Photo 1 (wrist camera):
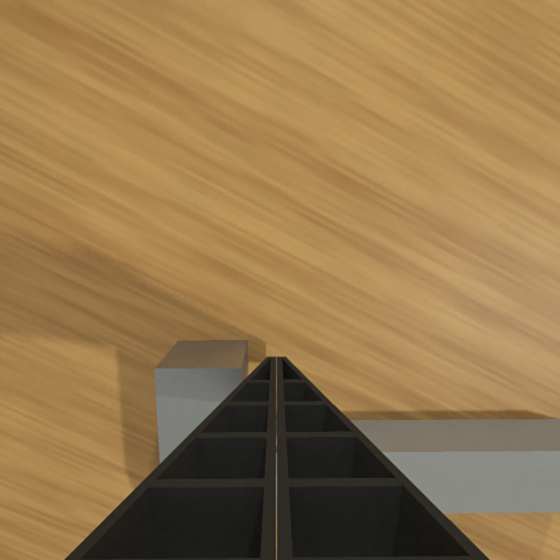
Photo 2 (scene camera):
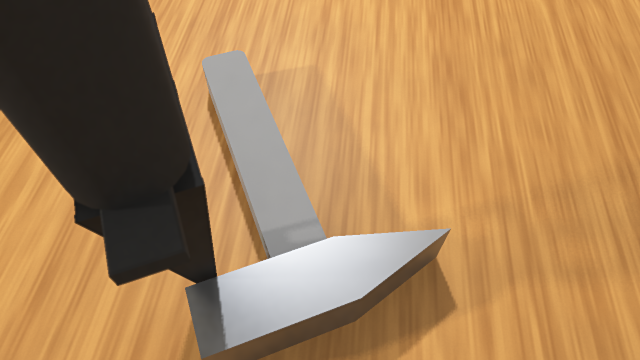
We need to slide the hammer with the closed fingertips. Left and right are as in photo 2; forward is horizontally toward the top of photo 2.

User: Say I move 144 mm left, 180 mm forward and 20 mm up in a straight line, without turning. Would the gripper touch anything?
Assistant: No.
